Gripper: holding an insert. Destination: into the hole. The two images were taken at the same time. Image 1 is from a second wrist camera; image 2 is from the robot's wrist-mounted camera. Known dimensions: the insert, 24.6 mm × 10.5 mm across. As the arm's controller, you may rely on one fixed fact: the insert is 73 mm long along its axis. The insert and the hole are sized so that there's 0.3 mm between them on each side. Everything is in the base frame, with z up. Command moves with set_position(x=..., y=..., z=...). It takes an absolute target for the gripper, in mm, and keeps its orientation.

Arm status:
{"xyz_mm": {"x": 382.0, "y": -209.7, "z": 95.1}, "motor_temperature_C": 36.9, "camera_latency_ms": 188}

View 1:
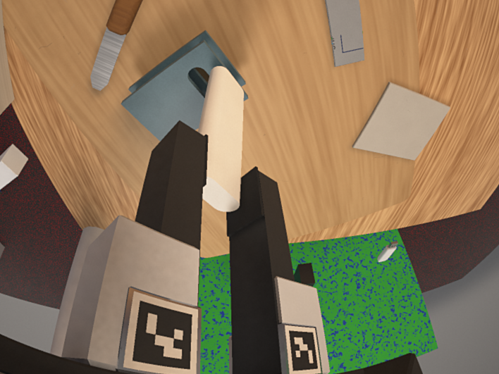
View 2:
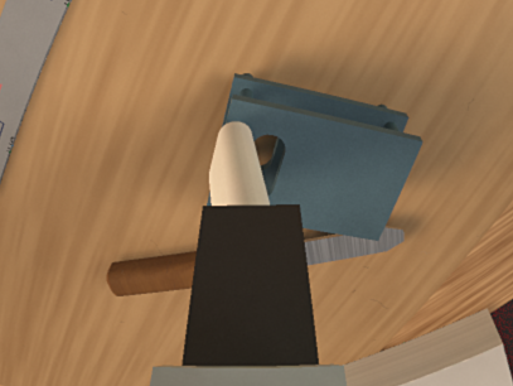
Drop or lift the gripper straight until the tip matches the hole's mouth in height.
set_position(x=382.0, y=-209.7, z=90.5)
